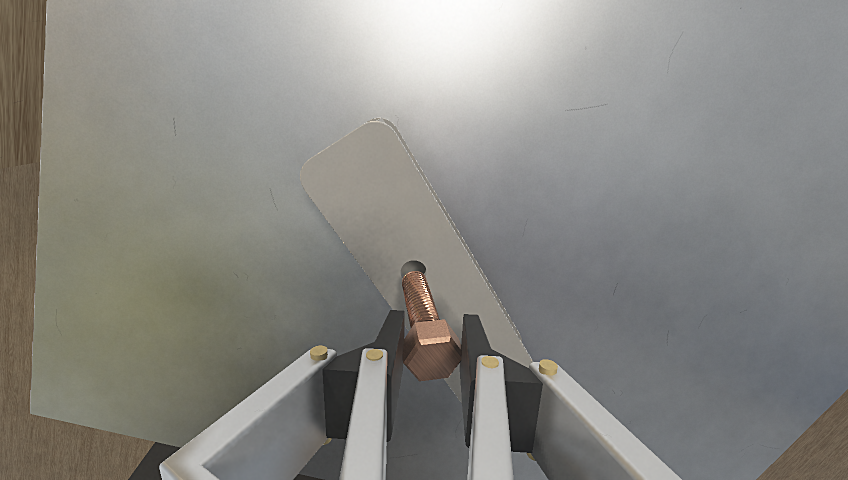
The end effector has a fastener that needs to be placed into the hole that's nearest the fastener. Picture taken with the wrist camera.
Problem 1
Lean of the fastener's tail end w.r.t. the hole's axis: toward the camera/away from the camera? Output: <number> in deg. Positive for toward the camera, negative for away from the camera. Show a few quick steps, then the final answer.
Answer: If it were straight, the fastener would be seen about 28° from end-on
It's seen about 33° from end-on
Its tail end leans 33 - 28 = 5° away from the camera, so its tip points toward the camera
Answer: -5

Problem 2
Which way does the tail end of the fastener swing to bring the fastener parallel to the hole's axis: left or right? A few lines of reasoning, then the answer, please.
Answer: Tip at (414, 281)
50 mm back along its center line: (434, 359)
If it were straight, that would be at (418, 351)
The difference has a component of 15.9 px right
At about 2.94 px/mm, that's 15.9 / 2.94 = 5.4 mm
Its tail end leans asin(5.4 / 50) = 6° that way, so its tip points left
Answer: Left

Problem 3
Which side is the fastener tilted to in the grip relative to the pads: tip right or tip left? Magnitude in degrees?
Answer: Left, 13 degrees
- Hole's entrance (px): (413, 272)
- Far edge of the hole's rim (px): (414, 283)
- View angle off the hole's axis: 27 degrees
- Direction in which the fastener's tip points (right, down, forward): [-0.16, -0.42, 0.89]
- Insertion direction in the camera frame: [-0.04, -0.36, 0.93]
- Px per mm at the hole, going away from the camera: 1.8
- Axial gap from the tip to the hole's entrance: 9.4 mm
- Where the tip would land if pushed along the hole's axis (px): (413, 272)
